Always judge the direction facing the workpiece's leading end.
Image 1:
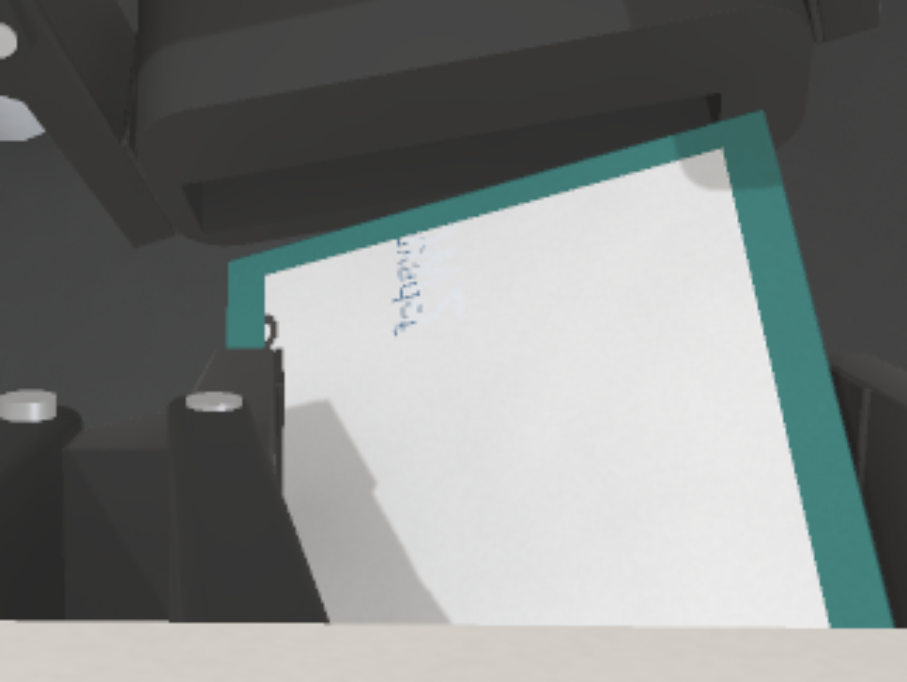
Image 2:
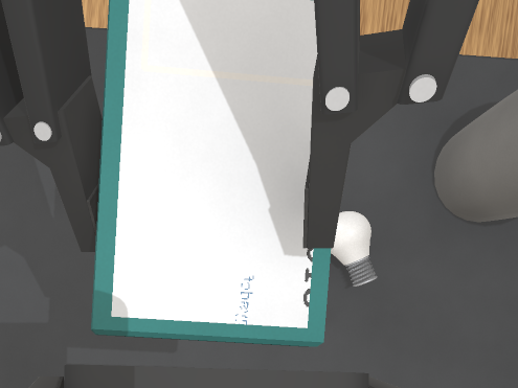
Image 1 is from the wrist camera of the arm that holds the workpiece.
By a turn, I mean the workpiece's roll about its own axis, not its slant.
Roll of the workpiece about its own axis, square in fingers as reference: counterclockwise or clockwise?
Clockwise
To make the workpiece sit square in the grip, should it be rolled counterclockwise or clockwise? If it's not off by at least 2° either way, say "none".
Counterclockwise
